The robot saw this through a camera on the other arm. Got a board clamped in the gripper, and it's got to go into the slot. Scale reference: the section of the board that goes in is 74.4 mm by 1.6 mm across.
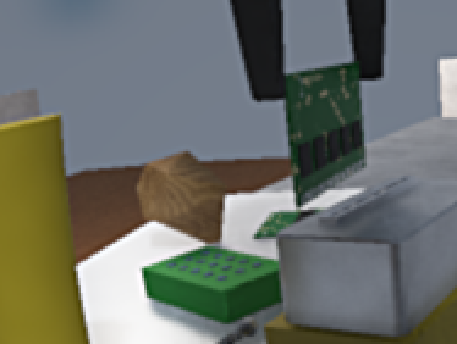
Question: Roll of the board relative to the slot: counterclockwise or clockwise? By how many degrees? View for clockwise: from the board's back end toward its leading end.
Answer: 8 deg counterclockwise
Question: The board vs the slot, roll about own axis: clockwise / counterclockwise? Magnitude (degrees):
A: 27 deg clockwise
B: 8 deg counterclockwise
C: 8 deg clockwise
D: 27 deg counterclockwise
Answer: B
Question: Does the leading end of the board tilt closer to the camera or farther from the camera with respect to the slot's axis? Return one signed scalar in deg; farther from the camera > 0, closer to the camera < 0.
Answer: +1
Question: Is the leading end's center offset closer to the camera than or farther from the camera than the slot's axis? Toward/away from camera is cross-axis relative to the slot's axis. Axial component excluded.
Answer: Closer
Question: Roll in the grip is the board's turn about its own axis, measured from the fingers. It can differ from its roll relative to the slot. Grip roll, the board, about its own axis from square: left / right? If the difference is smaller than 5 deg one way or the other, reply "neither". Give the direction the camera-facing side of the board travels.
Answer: Right
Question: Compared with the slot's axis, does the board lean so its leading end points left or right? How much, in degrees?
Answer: 1 deg right
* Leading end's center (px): [335, 184]
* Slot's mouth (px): [373, 193]
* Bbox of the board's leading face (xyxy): [297, 167, 365, 207]
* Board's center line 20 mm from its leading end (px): [330, 134]
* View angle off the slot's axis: 78 deg
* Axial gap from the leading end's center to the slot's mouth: 8.3 mm
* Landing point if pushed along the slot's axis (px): [336, 205]
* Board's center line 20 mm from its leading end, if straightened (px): [331, 134]
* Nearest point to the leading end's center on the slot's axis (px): [372, 174]
